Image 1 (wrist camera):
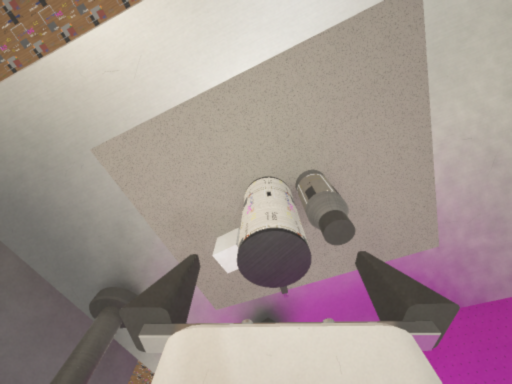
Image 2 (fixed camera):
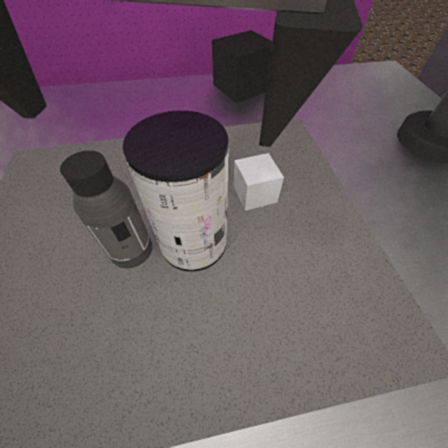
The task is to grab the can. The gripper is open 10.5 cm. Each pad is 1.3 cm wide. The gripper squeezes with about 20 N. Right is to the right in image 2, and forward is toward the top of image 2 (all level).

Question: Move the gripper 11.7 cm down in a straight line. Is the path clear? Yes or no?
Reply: No
